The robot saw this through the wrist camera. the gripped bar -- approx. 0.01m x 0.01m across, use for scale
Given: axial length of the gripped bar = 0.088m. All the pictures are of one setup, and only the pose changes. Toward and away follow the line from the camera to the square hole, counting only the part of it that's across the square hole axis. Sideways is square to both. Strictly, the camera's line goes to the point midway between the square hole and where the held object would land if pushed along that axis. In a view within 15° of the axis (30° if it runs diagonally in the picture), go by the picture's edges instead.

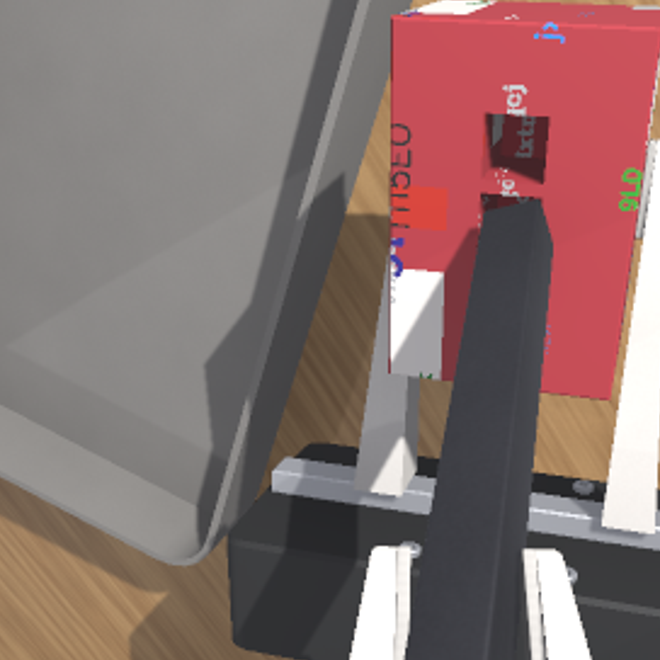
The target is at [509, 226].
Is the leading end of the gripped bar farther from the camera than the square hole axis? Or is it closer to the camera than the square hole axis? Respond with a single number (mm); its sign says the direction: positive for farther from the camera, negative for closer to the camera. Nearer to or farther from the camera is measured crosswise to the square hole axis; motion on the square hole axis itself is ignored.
-0.9
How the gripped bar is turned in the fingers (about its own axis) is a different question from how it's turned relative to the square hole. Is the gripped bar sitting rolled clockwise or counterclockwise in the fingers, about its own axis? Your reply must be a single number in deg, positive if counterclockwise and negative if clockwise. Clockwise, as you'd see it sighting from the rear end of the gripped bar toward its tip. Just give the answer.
21
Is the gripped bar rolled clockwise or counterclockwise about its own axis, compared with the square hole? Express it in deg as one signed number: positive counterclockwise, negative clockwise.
18
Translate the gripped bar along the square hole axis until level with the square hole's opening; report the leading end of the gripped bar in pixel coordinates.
[520, 227]

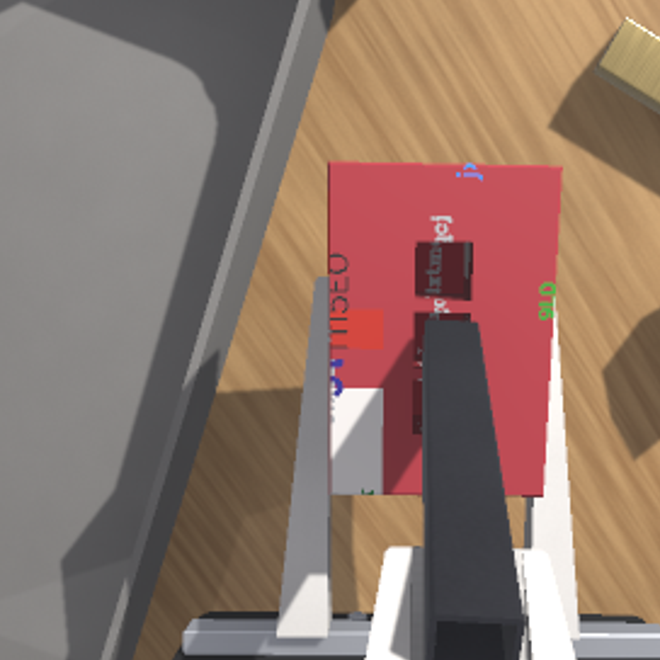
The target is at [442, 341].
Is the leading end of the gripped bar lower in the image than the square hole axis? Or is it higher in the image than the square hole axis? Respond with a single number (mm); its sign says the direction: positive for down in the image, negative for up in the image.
0.7
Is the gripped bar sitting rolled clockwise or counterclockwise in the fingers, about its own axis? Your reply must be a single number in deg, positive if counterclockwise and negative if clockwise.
-2
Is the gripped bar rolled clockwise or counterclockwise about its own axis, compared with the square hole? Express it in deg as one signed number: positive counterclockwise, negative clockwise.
-2
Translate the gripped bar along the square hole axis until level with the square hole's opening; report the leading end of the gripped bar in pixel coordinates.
[449, 344]

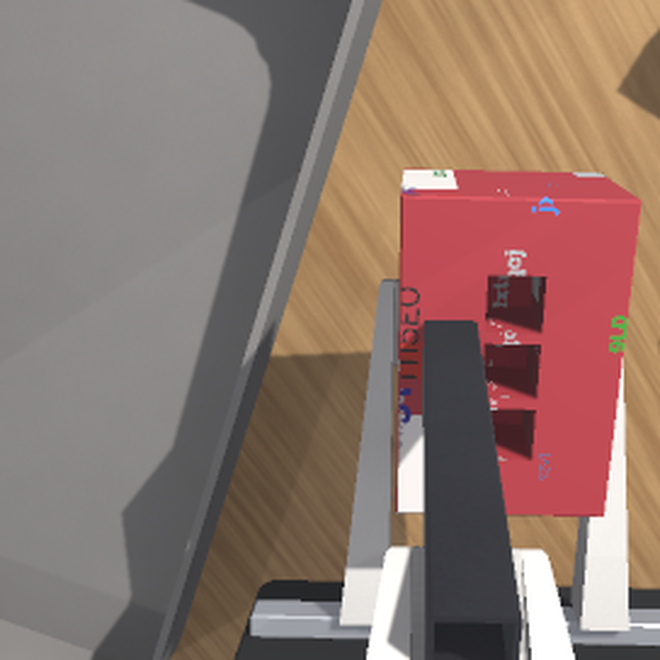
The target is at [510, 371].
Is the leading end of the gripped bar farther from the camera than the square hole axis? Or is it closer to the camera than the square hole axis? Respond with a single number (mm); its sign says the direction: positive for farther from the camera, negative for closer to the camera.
-7.6
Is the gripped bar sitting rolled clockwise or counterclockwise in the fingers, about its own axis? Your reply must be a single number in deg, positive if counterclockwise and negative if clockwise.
0
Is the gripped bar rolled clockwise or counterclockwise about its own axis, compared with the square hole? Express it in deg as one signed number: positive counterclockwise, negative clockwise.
0
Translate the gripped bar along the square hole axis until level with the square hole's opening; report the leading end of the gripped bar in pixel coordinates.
[449, 344]

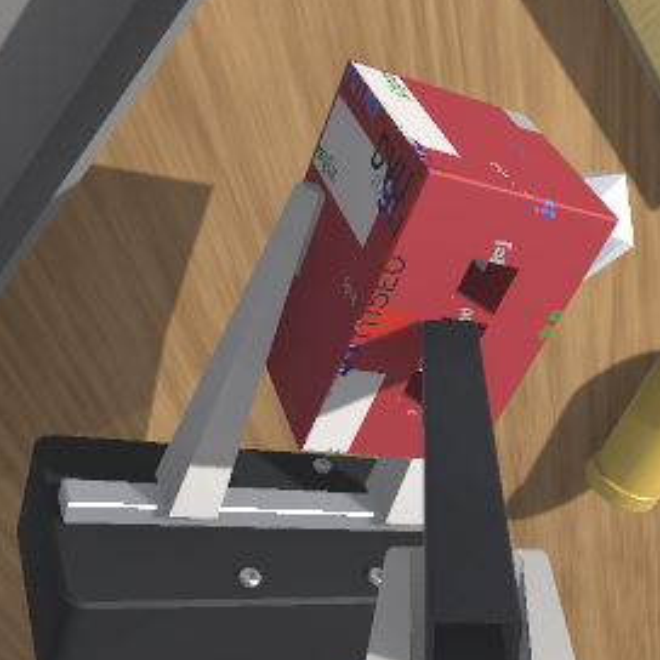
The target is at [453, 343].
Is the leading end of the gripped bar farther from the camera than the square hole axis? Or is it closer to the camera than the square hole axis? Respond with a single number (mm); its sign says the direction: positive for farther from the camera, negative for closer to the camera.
-4.1
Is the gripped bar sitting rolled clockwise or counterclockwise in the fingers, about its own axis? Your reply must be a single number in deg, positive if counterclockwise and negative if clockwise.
0
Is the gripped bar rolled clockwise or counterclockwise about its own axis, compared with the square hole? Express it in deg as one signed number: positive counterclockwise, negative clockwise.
21
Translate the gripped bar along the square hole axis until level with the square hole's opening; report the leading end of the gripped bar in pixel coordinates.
[441, 332]

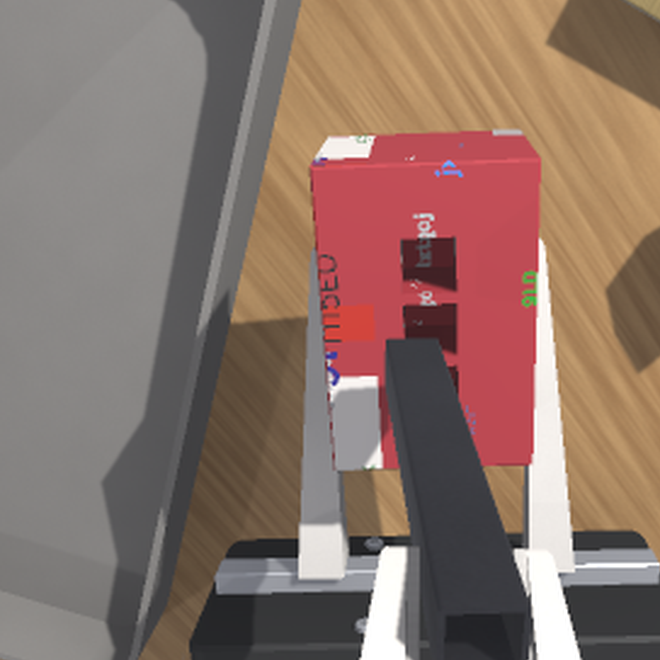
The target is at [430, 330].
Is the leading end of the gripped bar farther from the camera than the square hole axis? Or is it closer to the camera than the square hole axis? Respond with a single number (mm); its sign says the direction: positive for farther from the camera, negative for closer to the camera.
2.7
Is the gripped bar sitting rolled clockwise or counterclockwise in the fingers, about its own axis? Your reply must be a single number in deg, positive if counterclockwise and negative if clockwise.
0
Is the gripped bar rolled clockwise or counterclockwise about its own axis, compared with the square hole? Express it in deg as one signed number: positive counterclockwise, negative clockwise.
-3
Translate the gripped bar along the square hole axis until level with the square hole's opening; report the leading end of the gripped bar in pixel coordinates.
[412, 343]

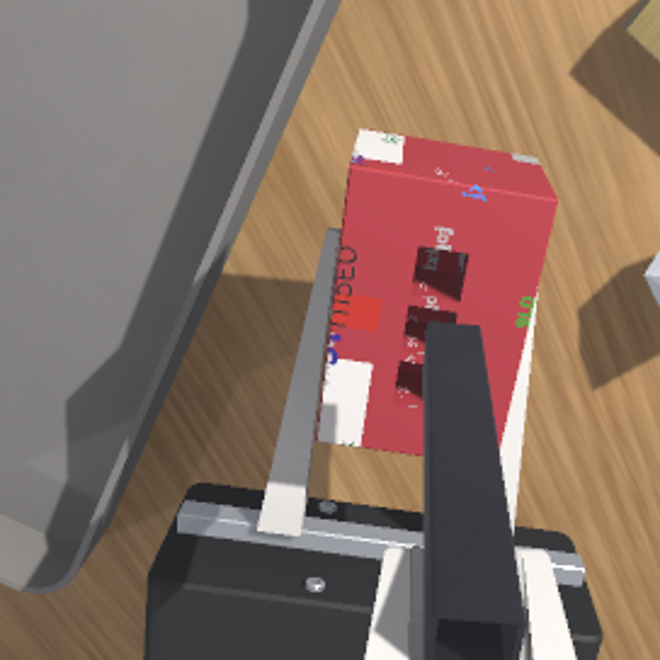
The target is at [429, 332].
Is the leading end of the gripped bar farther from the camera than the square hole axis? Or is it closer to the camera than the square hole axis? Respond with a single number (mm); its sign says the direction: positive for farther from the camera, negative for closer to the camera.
-6.9
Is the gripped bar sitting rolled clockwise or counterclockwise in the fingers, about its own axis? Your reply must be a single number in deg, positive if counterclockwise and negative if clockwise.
-4
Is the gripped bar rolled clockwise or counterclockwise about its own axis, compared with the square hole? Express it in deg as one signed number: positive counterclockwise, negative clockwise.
4
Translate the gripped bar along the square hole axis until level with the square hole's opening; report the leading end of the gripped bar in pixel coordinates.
[447, 300]

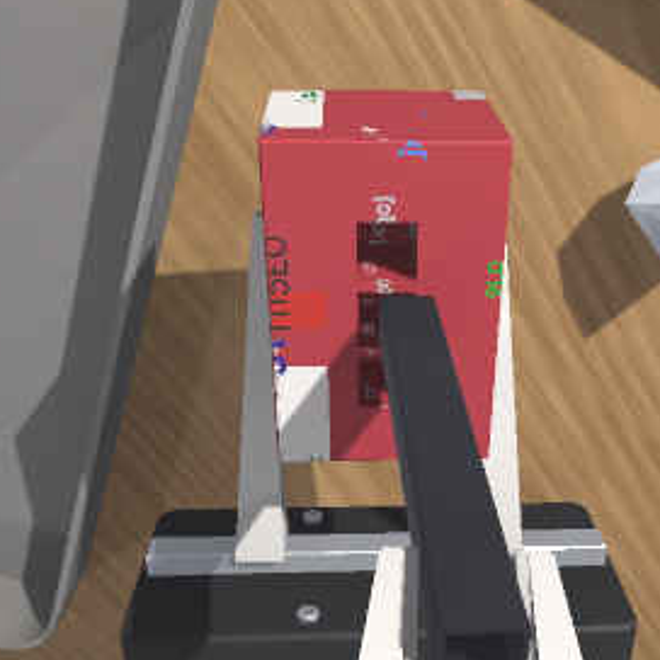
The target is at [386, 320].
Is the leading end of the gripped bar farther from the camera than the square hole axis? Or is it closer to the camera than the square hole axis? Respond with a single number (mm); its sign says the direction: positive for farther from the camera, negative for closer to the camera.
0.6
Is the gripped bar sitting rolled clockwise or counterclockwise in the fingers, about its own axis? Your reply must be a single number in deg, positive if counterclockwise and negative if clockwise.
0
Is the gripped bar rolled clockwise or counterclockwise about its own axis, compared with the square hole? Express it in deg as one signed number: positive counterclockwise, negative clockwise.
0
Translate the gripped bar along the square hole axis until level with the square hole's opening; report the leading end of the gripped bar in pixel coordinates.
[406, 320]

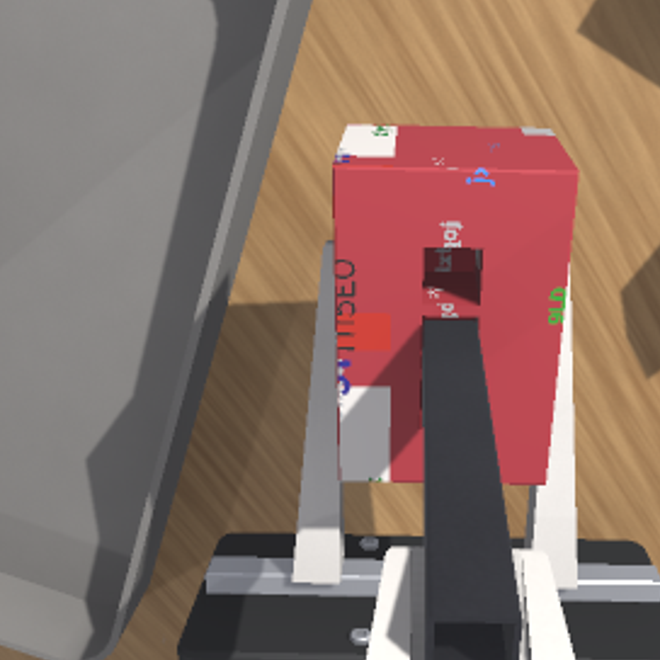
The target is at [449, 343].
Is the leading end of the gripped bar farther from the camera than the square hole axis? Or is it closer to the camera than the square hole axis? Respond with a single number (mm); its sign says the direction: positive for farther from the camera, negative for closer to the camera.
0.0
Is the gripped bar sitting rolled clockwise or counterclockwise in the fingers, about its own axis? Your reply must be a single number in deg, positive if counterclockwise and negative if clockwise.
0
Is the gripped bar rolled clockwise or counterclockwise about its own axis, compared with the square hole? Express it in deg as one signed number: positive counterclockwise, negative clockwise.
0
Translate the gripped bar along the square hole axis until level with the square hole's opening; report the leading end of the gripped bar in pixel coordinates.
[449, 343]
